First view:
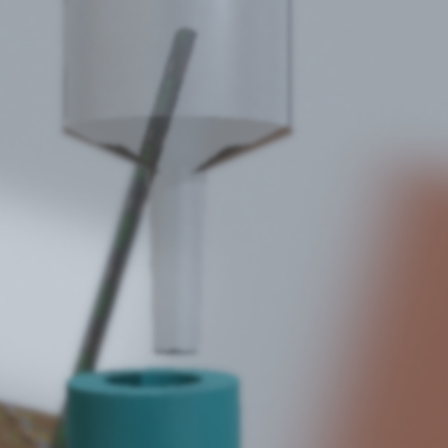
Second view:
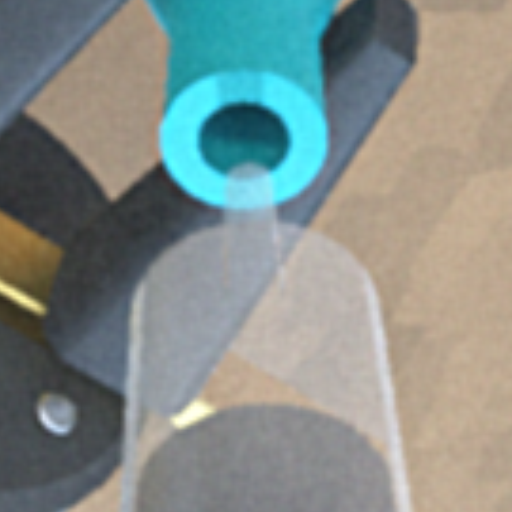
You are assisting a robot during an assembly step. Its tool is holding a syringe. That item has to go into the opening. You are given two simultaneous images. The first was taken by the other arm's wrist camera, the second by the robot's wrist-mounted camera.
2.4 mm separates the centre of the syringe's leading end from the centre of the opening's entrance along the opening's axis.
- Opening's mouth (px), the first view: [152, 379]
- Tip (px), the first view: [176, 352]
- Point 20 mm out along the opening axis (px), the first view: [149, 135]
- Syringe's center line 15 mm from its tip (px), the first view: [177, 165]
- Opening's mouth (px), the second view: [244, 141]
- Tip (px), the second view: [248, 181]
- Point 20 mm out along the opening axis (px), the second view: [244, 294]
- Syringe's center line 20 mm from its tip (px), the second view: [256, 341]
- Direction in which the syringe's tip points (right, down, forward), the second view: [-0.03, -0.49, 0.87]
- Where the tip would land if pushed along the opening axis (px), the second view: [248, 165]
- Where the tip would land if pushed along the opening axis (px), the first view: [176, 382]

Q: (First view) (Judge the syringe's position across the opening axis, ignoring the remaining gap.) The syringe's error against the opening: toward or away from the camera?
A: Toward

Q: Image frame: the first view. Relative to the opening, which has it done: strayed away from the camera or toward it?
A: toward

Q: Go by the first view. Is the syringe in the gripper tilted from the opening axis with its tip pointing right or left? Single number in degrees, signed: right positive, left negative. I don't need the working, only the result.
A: -1

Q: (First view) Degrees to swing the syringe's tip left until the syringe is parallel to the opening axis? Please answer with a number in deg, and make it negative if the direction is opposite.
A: -1
